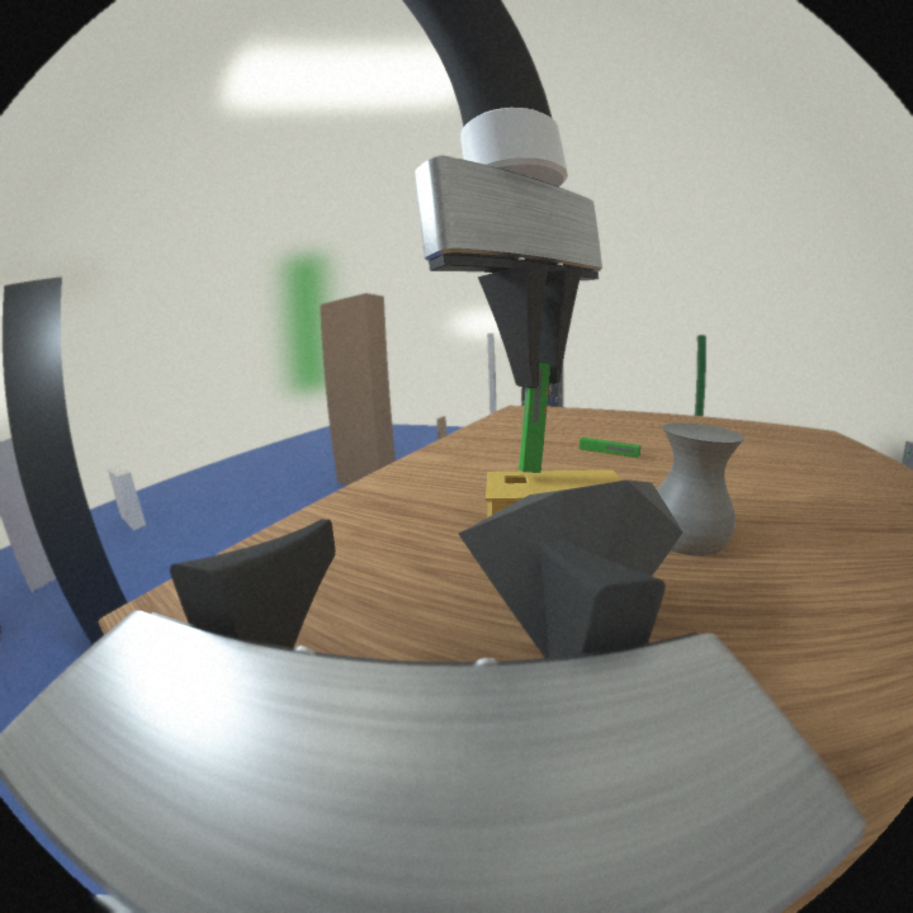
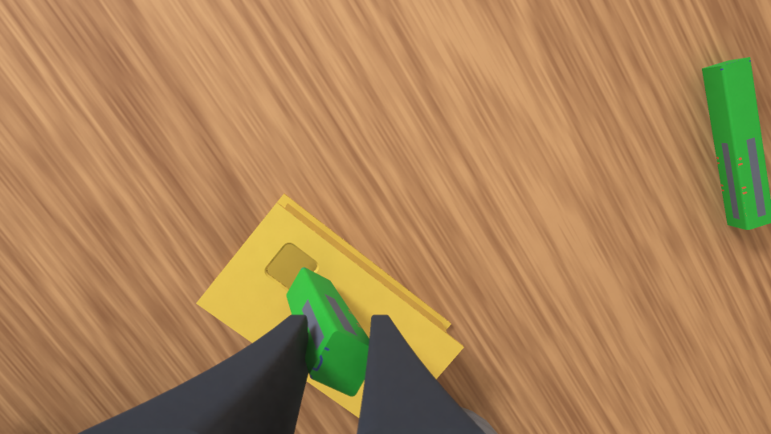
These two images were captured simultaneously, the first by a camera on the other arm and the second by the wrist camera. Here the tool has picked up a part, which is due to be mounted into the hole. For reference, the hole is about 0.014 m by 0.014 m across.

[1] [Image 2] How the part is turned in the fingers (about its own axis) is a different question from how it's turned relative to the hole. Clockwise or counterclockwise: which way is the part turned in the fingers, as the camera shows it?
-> clockwise

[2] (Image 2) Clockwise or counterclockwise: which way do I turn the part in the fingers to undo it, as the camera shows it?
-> counterclockwise

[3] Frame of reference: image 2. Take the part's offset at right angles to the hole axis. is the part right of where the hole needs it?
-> yes

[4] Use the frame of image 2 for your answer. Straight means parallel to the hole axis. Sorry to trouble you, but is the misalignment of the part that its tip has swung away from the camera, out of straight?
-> Yes

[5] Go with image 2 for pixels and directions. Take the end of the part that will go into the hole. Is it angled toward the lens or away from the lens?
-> Away from the lens

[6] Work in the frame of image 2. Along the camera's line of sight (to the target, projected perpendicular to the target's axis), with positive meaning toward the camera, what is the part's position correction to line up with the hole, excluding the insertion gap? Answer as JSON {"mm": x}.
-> {"mm": 4.0}

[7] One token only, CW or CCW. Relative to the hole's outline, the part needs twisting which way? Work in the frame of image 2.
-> CW

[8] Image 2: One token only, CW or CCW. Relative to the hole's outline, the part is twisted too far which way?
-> CCW

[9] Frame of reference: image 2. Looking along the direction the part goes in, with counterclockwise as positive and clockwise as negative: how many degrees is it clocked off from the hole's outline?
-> 8°

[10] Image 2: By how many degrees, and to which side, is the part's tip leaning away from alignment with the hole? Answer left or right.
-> 9 degrees, left

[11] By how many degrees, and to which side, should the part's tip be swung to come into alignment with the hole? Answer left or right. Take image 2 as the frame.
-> 9 degrees, right
